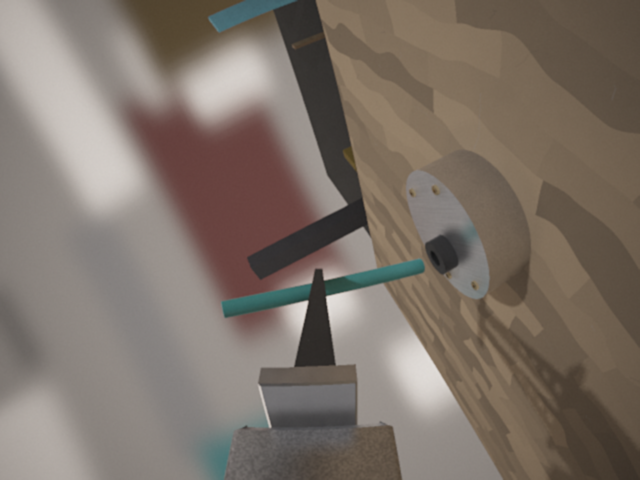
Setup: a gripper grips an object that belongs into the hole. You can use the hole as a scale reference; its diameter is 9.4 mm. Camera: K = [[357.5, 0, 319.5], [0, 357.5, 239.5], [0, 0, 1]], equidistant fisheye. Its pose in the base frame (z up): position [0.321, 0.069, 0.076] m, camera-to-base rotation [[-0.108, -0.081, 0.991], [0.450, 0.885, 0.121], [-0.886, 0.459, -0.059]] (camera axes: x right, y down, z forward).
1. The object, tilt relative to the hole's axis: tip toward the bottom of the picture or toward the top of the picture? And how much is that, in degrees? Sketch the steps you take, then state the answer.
Tip at (420, 265)
50 mm back along its center line: (340, 285)
If it were straight, that would be at (344, 307)
The difference has a component of 21.5 px toward the top of the picture
At about 1.82 px/mm, that's 21.5 / 1.82 = 11.8 mm
Its tail end leans asin(11.8 / 50) = 14° that way, so its tip points toward the bottom of the picture
So: down, 14°
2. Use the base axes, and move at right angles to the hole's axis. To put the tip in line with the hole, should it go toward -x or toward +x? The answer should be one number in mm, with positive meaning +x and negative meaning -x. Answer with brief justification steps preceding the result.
Move toward the bottom of the picture ≈ 0.3 mm, along [-0.32, 0.95, 0.00]
Move away from the viewer ≈ -6.7 mm, along [0.95, 0.32, 0.00]
x: 0.3 × -0.32 + -6.7 × 0.95 = -6.5 mm
So: -6.5
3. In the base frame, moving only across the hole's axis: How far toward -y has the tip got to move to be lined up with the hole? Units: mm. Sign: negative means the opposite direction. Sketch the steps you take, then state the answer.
Move toward the bottom of the picture ≈ 0.3 mm, along [-0.32, 0.95, 0.00]
Move away from the viewer ≈ -6.7 mm, along [0.95, 0.32, 0.00]
y: 0.3 × 0.95 + -6.7 × 0.32 = -1.9 mm
So: +1.9
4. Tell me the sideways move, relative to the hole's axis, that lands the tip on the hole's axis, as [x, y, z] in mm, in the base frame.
[-6.5, -1.8, 0.0]
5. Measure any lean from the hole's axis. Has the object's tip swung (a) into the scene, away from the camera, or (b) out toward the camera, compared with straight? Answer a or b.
a
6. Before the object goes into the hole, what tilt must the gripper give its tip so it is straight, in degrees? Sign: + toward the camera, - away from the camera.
+14°
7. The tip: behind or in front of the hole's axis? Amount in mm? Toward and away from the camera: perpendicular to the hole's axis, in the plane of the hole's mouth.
behind, 6.7 mm
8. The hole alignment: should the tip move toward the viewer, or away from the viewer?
toward
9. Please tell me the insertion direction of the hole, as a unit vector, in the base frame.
[0.00, 0.00, -1.00]
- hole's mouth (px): (434, 258)
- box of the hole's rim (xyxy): [430, 251, 439, 265]
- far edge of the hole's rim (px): (432, 259)
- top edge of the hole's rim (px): (430, 251)
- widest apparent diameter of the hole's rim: 17 px
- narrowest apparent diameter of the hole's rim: 5 px
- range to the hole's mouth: 20.5 cm
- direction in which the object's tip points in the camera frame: [0.95, -0.18, 0.25]
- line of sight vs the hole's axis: 72°
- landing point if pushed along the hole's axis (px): (431, 259)
